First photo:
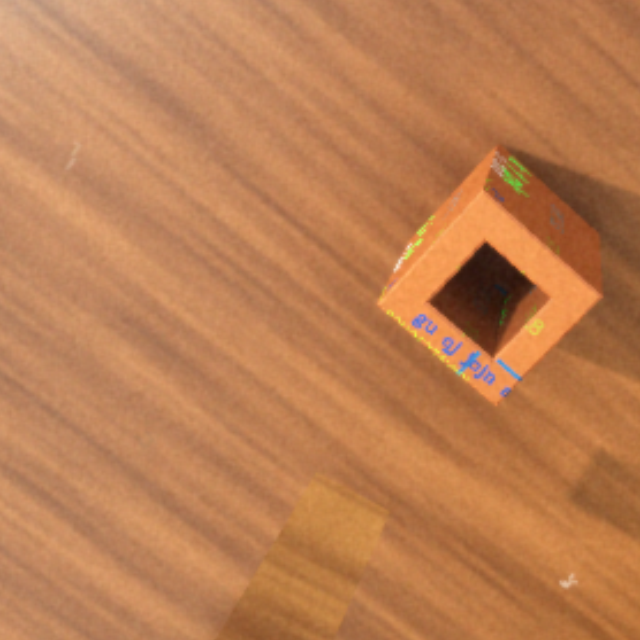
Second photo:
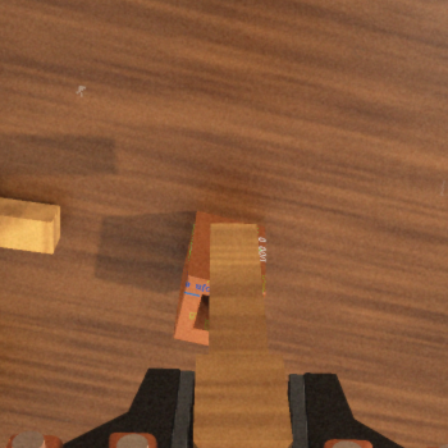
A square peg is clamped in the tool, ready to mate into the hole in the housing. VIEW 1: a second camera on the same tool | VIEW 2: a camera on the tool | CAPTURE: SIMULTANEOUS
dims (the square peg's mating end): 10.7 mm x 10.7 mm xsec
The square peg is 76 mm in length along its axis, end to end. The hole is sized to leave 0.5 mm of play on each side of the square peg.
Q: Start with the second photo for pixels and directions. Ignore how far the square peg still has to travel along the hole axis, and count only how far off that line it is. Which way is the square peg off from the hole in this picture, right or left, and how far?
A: Right, 2.6 mm

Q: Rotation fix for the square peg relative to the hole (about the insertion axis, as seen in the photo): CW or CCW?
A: CW

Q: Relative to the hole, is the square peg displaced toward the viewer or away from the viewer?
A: Toward the viewer

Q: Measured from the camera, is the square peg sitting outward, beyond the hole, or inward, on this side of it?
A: Inward

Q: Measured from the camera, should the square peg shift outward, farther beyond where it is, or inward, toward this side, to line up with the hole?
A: Outward

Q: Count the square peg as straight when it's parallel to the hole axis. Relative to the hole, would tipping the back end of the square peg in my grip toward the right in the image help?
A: No
